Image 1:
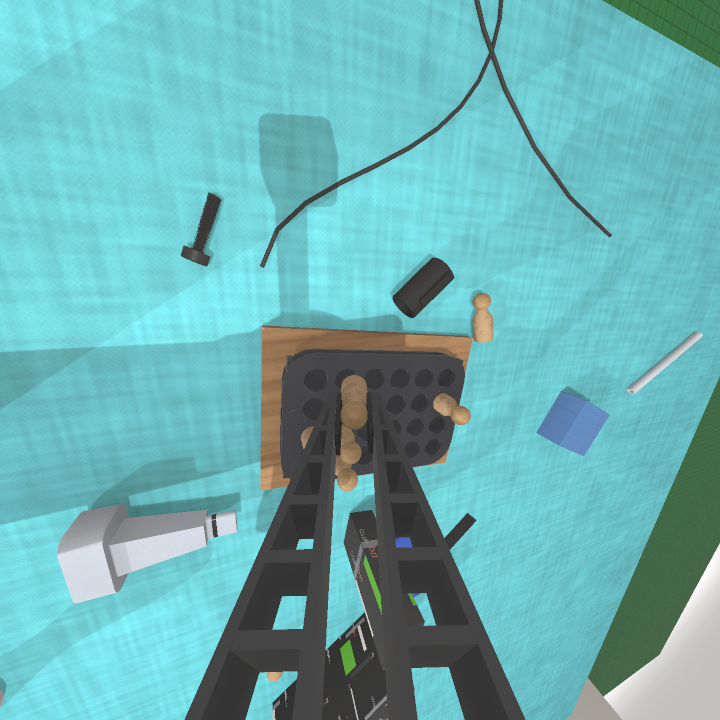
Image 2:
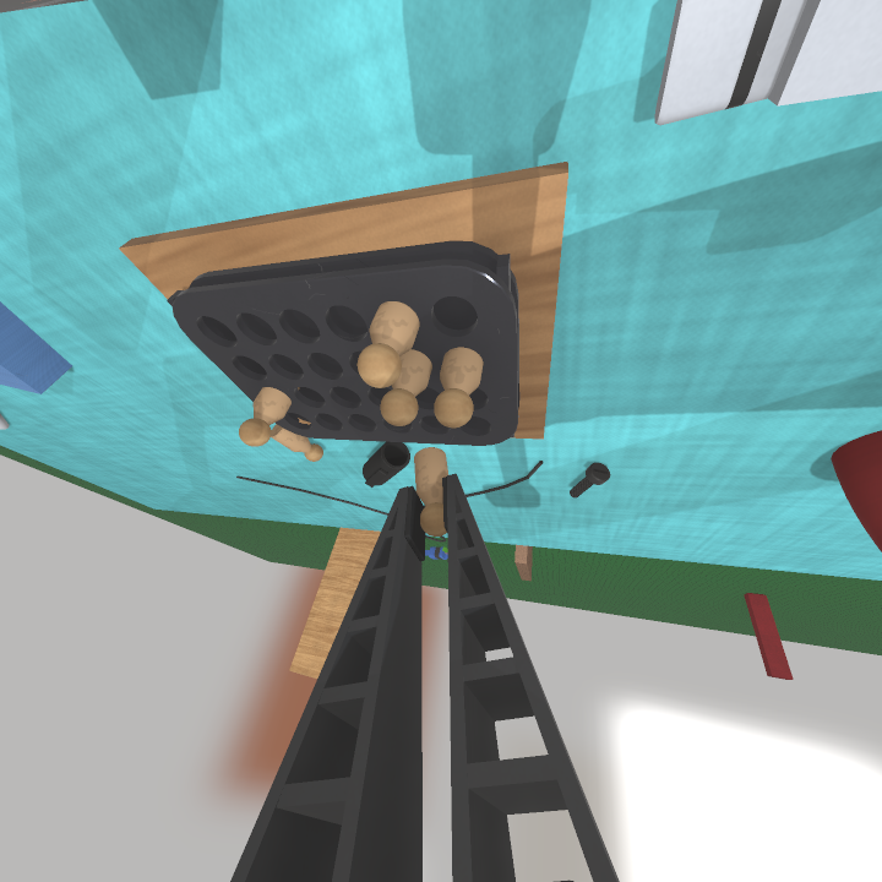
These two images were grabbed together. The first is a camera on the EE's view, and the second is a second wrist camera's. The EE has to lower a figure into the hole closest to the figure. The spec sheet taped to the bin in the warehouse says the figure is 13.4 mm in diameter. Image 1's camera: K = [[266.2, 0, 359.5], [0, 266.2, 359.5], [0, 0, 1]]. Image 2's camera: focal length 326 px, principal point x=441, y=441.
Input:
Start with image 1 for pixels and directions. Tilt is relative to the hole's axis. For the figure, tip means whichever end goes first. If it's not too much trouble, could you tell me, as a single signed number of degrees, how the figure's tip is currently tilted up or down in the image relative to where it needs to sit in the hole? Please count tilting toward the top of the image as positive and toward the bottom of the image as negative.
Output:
+3°
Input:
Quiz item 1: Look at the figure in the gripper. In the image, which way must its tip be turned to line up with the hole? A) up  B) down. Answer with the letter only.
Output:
B
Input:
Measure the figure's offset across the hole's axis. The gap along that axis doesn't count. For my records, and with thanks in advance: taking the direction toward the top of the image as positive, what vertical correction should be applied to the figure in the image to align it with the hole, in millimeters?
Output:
-2 mm
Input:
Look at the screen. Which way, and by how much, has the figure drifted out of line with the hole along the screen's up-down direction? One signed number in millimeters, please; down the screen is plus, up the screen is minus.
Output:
-2 mm
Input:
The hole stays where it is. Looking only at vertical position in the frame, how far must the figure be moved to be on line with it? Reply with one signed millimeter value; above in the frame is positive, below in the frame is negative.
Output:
-2 mm
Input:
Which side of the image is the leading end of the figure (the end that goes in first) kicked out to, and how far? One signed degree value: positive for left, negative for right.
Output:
-18°
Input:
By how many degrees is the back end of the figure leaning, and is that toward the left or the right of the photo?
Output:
18°, toward the left.
